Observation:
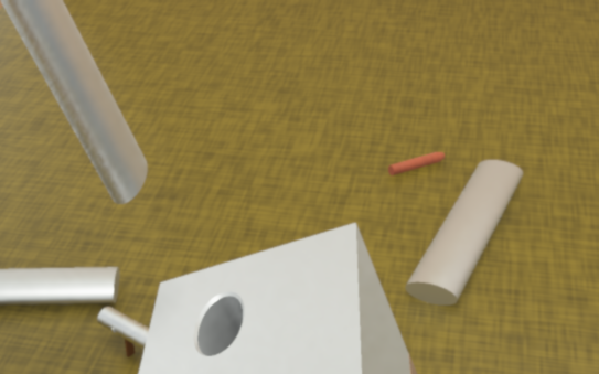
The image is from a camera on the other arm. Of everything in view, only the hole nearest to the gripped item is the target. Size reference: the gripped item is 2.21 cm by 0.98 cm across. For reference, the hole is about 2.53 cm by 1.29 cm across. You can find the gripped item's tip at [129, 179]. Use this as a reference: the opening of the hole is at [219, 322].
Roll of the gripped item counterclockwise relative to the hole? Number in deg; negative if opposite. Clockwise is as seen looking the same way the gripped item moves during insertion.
2
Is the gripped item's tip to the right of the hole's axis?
no
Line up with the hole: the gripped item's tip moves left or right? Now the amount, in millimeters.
right, 3 mm
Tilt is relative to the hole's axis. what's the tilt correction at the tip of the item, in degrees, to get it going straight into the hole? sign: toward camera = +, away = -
+4°
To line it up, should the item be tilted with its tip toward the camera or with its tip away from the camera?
Tilt it 4° with its tip toward the camera.
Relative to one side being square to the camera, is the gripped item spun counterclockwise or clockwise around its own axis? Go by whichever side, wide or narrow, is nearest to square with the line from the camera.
clockwise
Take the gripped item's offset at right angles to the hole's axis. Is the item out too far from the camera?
Yes
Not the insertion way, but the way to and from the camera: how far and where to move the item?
14 mm closer to the camera
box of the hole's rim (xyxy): [196, 293, 241, 354]
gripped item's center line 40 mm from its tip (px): [52, 36]
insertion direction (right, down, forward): [0.39, 0.74, 0.55]
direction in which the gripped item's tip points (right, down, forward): [0.36, 0.70, 0.61]
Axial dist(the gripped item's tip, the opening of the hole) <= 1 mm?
no
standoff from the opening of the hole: 42 mm
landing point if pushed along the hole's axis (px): [197, 303]
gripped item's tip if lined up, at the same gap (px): [149, 193]
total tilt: 4°
